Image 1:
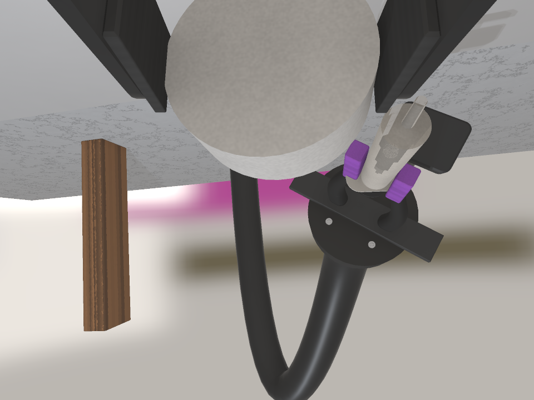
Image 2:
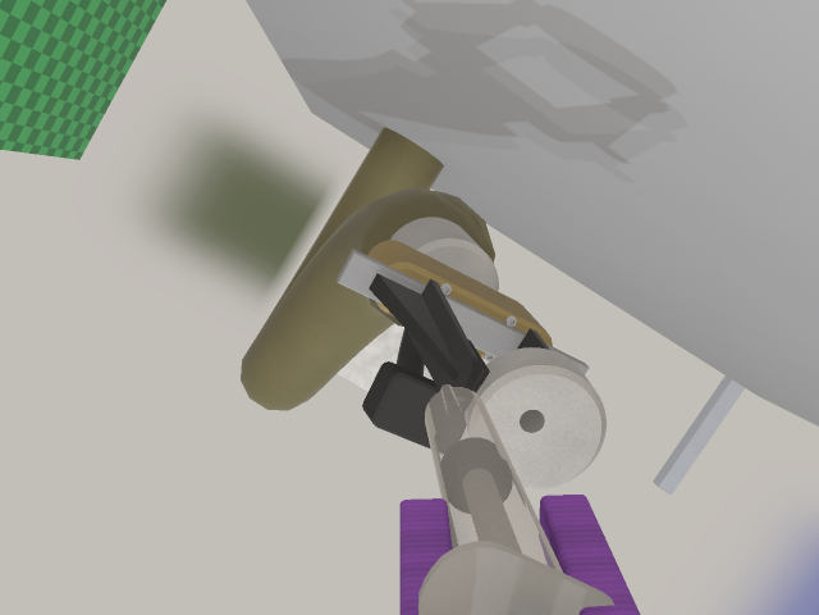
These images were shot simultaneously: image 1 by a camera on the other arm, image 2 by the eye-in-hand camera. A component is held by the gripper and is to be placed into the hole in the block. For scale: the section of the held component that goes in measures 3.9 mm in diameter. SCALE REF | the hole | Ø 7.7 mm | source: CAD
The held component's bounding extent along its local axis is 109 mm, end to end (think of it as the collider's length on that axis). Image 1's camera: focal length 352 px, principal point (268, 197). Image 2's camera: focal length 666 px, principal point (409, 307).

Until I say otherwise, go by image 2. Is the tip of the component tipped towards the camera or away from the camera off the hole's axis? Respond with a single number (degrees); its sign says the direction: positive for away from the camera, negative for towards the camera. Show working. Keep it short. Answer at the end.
If it were straight, the component would be seen about 24° from end-on
It's seen about 21° from end-on
Its rear end leans 24 - 21 = 3° towards the camera, so its tip points away from the camera
Answer: 3
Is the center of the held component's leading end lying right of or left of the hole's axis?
Left
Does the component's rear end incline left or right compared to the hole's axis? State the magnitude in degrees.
4 degrees right
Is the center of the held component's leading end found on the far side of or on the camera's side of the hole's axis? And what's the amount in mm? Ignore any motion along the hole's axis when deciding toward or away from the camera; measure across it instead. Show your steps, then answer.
Image 2: tip at (446, 389), hole at (532, 421)
Image 1: tip at (421, 101), hole at (295, 88)
Let g be the gap along the axis, d the offset away from image 2's camera, and s the offset to the right in image 2
s ≈ -20.7 mm
In image 2 it looks -16.4 mm out along the axis: 0.47 g + 0.88 d + 0.09 s = -16.4
In image 1 it looks 31.7 mm across the axis (right is positive): -0.84 d - 0.55 s = 31.7
Solving: g = 14.4 mm, d = -24.2 mm
Answer: 24.2 mm to the camera's side
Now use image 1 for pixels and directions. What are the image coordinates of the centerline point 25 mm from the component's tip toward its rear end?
(402, 132)
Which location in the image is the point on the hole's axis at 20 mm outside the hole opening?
(302, 123)
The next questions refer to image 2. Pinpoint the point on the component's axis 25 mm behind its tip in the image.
(458, 425)
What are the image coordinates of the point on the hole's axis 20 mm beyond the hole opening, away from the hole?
(546, 453)
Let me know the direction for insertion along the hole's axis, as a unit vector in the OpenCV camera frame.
[-0.01, -0.28, 0.96]
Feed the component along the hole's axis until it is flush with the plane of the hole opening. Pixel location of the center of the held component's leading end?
(443, 369)
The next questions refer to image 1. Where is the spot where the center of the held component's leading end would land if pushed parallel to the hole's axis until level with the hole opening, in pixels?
(436, 69)
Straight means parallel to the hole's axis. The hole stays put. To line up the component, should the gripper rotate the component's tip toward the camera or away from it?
Rotate the tip 4° away from the camera.
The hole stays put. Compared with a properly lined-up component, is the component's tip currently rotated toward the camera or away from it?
The tip is rotated 4° toward the camera.
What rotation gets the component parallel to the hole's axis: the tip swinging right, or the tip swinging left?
Left
